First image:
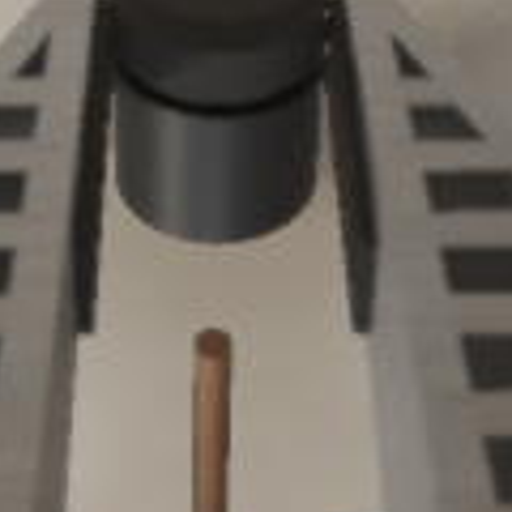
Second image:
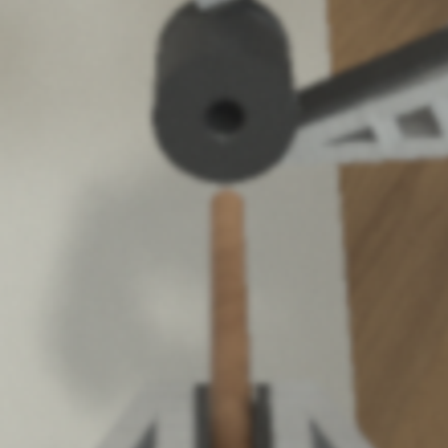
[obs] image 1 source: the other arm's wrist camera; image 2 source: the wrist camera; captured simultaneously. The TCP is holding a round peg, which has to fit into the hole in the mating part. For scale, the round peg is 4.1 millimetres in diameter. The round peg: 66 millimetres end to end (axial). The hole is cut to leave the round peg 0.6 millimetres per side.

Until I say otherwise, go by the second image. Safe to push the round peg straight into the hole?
Yes. It's lined up and straight, so guide it straight in.
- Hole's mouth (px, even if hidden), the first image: (216,170)
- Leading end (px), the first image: (212,343)
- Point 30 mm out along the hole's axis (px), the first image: (212,385)
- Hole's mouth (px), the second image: (225,119)
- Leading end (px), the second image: (226,204)
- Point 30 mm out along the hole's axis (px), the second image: (227,230)
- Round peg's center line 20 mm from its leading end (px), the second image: (228,292)
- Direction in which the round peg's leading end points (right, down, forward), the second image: [-0.06, -0.46, 0.89]
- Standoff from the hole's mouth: 24 mm
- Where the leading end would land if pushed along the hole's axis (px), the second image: (225,119)
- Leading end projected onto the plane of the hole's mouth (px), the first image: (216,170)
